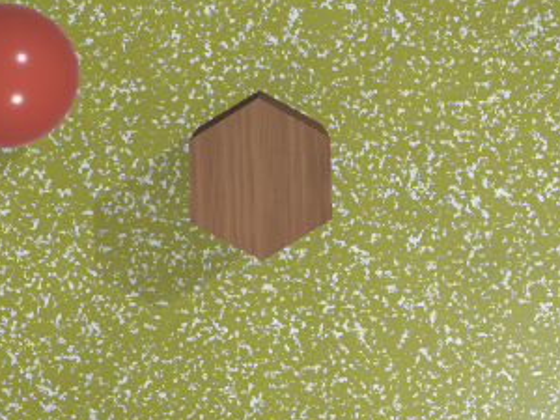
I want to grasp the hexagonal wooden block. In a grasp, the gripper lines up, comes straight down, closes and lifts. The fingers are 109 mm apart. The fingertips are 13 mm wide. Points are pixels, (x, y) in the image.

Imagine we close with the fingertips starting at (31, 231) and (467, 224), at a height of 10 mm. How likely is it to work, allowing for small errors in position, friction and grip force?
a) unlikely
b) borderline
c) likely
b
